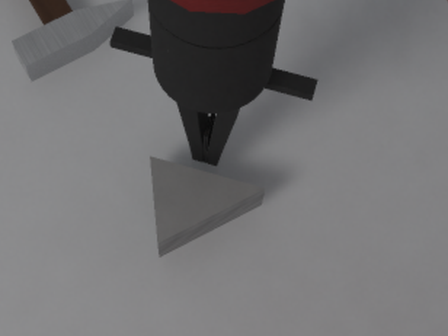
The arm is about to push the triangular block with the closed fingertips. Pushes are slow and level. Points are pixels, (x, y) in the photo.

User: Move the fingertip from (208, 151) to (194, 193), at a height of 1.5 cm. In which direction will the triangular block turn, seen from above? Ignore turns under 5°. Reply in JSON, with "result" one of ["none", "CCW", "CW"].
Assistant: {"result": "none"}
